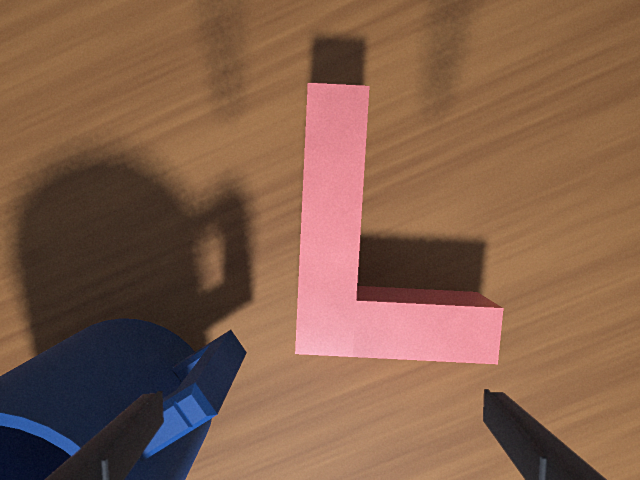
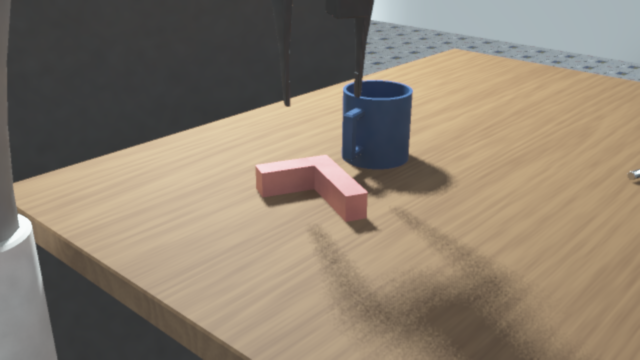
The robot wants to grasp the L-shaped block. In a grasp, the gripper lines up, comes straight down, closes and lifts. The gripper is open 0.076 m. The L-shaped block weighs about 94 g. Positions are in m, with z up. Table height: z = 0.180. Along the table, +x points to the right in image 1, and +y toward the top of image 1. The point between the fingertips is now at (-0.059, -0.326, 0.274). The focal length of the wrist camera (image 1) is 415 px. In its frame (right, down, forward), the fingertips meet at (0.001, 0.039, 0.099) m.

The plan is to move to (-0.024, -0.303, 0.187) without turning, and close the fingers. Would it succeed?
No.

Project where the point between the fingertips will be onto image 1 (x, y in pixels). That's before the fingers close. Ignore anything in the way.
(401, 257)

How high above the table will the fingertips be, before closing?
0.007 m

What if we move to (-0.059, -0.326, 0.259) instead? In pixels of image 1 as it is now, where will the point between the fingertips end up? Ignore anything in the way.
(322, 377)

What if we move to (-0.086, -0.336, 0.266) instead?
(221, 427)
